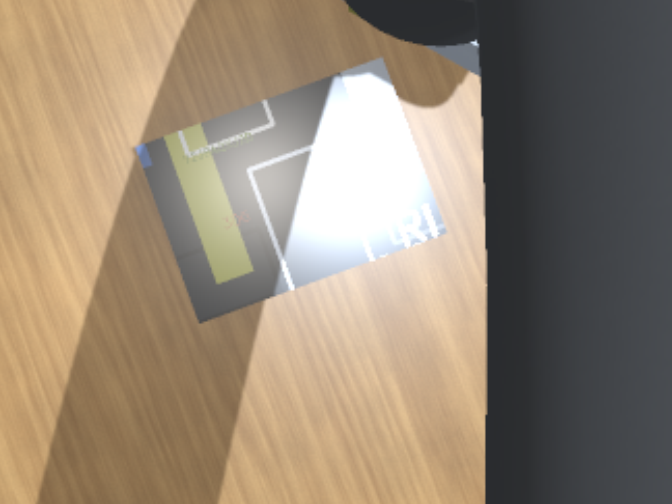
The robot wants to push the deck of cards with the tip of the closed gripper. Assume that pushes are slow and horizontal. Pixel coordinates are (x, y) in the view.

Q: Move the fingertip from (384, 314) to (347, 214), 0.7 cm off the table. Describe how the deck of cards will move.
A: It slides, and turns counterclockwise by about 20° (seen from above).
